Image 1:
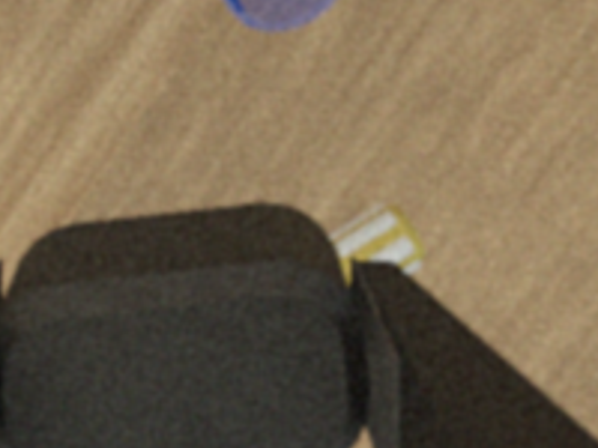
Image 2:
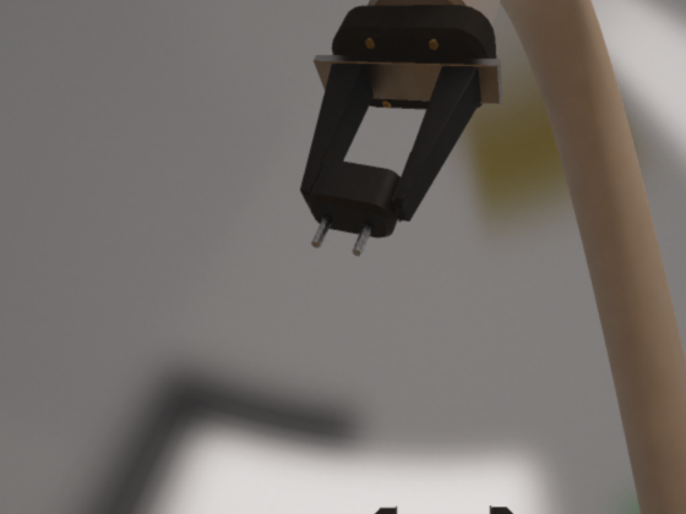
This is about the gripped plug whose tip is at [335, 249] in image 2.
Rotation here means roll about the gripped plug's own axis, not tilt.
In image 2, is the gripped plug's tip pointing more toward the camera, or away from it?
toward
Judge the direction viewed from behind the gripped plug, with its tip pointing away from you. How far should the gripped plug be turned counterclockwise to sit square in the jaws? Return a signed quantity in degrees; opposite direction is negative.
-6
